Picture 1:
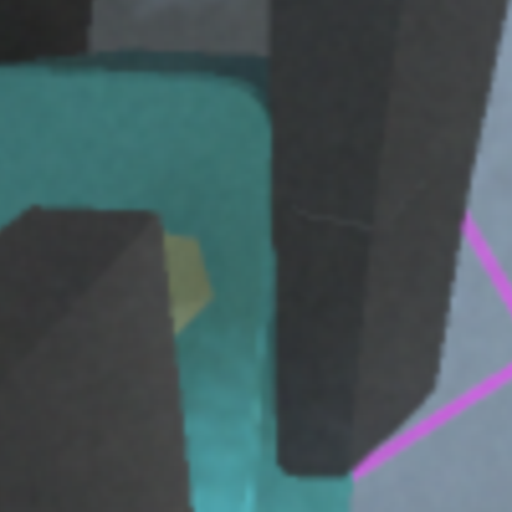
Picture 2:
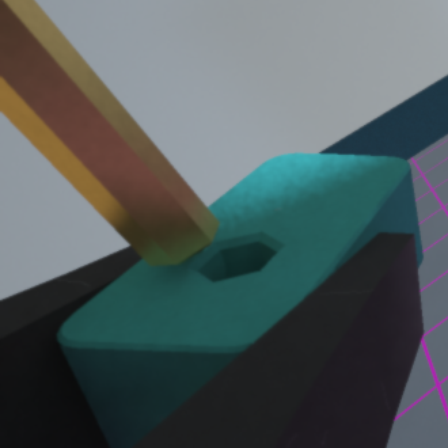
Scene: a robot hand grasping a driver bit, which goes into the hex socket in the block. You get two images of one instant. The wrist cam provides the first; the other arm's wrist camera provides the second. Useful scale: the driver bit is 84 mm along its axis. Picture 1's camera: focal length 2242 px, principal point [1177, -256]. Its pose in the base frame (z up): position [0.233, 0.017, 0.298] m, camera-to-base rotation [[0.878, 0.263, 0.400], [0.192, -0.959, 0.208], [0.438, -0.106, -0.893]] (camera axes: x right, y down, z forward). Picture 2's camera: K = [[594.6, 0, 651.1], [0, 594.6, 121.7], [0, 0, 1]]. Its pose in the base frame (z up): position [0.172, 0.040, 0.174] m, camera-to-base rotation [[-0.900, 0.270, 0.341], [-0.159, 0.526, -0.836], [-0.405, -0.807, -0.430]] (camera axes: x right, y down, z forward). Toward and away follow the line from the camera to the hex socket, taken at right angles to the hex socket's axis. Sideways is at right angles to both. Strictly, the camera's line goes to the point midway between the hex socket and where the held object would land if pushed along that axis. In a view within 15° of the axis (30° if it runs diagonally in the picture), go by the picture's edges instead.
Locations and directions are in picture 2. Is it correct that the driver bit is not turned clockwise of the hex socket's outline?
Yes
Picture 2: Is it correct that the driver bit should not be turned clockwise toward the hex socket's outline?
No
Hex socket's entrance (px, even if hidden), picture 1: [99, 297]
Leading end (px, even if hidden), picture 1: [151, 286]
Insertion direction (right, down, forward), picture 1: [0.01, 0.07, 1.00]
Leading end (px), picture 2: [188, 246]
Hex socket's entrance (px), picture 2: [236, 256]
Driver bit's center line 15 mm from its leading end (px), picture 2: [84, 129]
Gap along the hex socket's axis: 1.9 mm
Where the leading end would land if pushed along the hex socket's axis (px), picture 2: [193, 261]
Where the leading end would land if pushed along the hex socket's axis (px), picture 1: [166, 280]
